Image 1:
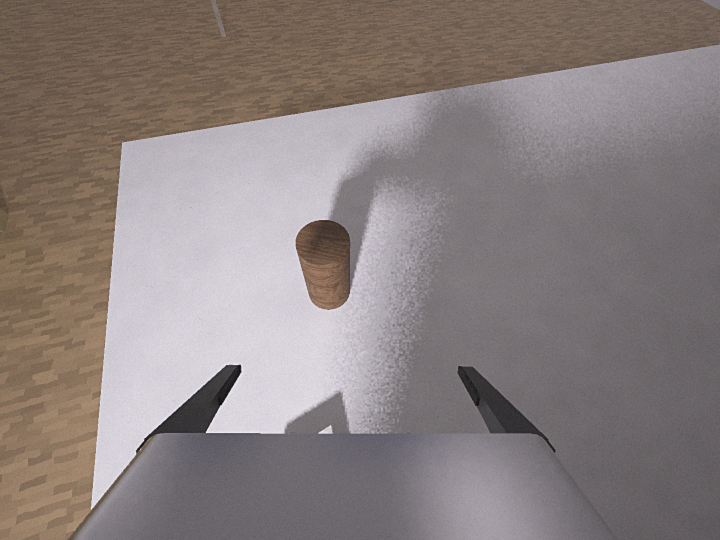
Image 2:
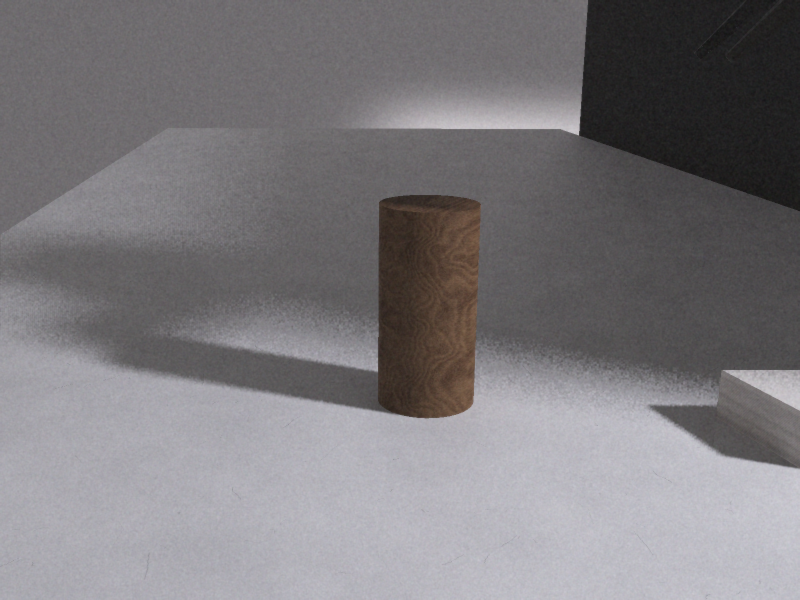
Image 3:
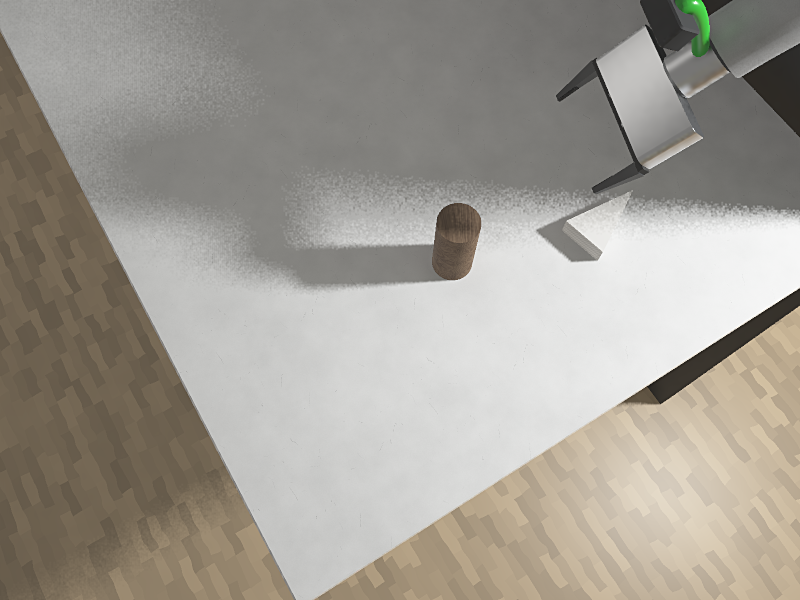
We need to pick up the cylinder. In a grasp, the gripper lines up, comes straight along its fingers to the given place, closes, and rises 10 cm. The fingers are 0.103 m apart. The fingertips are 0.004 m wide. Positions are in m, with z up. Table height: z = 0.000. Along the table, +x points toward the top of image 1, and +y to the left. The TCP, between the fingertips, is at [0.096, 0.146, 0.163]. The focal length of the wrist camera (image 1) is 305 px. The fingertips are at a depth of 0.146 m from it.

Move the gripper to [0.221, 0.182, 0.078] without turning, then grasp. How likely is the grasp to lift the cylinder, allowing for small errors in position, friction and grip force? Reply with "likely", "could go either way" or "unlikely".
likely
